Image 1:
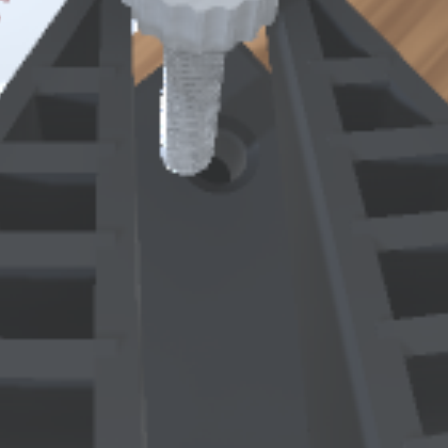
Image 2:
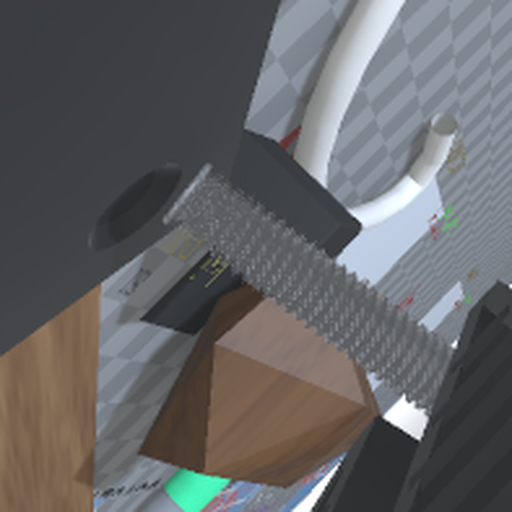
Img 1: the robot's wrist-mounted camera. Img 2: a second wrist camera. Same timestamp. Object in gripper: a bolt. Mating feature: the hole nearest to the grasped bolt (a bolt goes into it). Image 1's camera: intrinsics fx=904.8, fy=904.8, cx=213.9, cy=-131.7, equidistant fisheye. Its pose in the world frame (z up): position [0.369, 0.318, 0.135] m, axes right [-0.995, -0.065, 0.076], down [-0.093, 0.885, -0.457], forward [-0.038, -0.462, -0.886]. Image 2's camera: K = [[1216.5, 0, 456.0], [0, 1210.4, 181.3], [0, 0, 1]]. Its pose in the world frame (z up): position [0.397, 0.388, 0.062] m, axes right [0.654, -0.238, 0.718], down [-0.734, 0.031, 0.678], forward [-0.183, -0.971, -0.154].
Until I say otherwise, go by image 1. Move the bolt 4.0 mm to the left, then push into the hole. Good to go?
No. That move goes the wrong way. Tilt the bolt's rear end 19° toward the bottom of the picture, pivoting on its leading end. Shift the bolt 4.0 mm to the right. Then slide it straight in.
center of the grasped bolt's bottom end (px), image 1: (186, 152)
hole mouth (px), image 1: (219, 154)
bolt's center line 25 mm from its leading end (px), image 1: (196, 21)
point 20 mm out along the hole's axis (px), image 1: (237, 120)
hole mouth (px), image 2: (136, 207)
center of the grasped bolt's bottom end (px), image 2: (184, 191)
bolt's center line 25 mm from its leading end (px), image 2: (437, 379)
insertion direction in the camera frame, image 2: [-0.72, -0.68, 0.15]
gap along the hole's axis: 2.4 mm
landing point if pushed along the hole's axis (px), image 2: (163, 170)
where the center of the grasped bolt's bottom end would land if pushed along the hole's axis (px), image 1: (185, 156)
